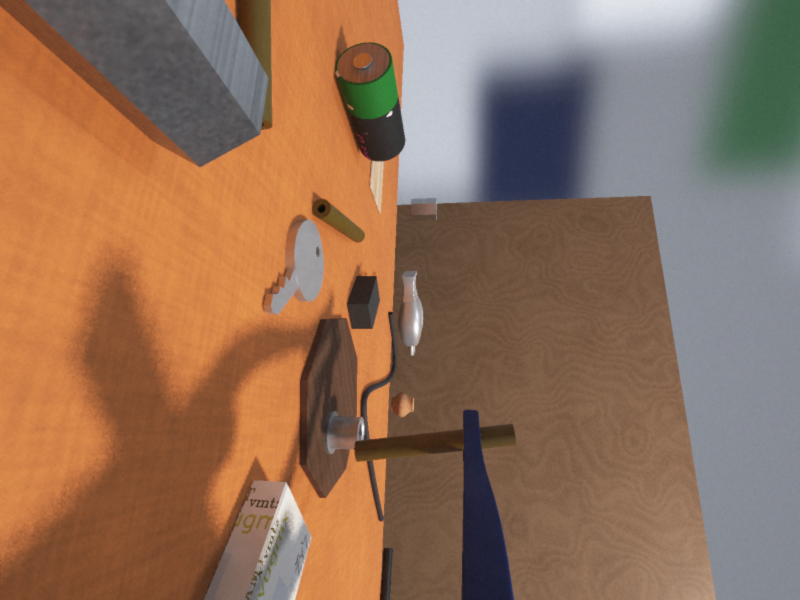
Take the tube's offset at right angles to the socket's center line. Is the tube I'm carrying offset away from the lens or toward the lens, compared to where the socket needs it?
It's offset toward the lens.
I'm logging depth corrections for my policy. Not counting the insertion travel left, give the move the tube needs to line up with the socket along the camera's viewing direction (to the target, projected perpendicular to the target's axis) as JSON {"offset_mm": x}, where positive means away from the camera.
{"offset_mm": 9.8}
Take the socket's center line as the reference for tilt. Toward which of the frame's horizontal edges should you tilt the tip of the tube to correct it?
Toward the top edge
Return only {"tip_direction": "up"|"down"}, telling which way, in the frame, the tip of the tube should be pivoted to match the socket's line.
{"tip_direction": "up"}
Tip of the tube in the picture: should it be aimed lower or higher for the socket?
higher
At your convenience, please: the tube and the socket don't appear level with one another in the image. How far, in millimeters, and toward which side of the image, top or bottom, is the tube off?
Toward the bottom, 6.5 mm
